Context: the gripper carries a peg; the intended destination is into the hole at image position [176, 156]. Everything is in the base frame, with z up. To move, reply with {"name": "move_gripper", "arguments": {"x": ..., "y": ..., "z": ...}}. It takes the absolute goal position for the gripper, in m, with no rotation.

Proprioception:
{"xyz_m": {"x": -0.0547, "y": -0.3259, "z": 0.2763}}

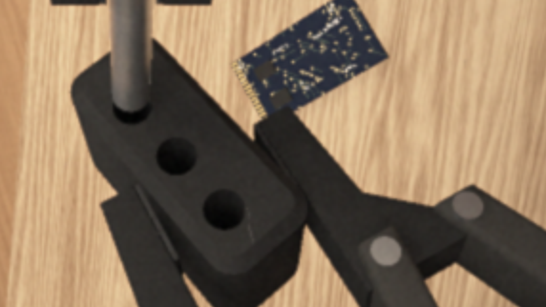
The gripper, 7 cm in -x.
{"name": "move_gripper", "arguments": {"x": -0.1247, "y": -0.3259, "z": 0.2763}}
